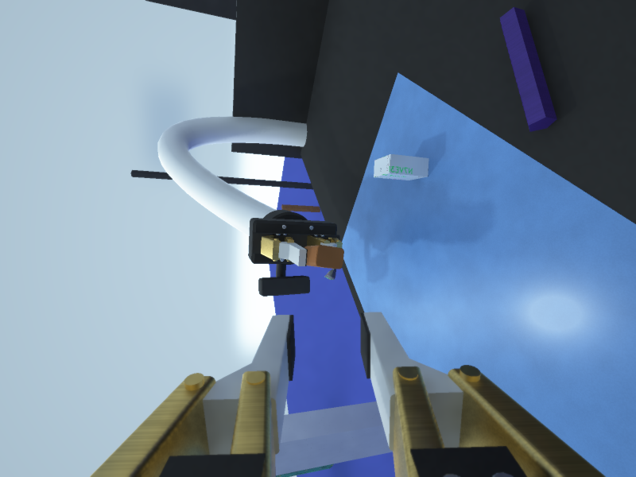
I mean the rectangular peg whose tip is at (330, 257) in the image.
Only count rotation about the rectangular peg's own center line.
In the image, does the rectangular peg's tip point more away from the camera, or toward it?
Toward
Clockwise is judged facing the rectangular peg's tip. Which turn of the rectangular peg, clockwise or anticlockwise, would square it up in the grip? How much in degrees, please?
Anticlockwise, 7 degrees
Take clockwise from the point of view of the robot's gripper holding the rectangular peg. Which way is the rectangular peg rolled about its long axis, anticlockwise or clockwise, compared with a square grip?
Anticlockwise
